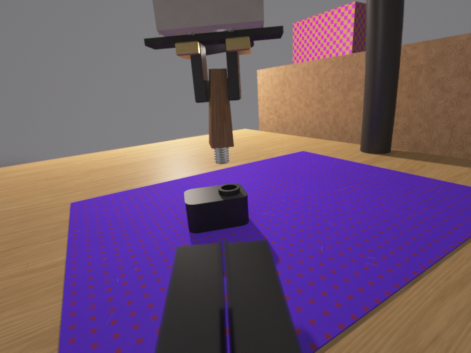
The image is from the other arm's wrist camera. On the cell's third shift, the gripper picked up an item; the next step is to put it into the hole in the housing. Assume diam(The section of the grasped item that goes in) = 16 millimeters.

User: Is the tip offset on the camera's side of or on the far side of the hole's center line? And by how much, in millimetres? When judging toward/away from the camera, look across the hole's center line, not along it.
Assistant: Unclear from this view: probably between 8.0 mm to the camera's side and 5.0 mm to the far side. A closer look or another angle would help.
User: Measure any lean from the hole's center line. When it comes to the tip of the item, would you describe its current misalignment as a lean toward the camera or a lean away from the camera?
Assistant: Away
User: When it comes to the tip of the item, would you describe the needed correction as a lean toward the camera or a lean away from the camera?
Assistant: Toward
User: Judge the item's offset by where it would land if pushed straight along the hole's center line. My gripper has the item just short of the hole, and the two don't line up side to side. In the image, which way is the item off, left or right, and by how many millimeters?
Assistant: Left, 5.1 mm
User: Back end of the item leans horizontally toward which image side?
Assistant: Right
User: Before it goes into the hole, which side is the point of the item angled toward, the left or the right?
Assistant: It's angled toward the left.
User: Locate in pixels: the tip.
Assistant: (221, 161)
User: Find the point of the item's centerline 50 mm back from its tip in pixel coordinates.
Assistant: (219, 112)
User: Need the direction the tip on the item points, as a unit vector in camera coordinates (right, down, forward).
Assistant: [0.02, 0.92, 0.39]
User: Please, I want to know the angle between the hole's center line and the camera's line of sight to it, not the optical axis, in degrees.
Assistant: 70°
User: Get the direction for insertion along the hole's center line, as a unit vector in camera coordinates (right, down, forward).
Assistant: [0.07, 0.95, 0.31]
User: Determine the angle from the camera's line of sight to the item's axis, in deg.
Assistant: 70°
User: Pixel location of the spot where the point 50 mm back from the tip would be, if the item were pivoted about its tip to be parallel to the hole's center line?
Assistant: (217, 112)
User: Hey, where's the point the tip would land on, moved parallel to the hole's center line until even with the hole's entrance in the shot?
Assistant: (224, 187)
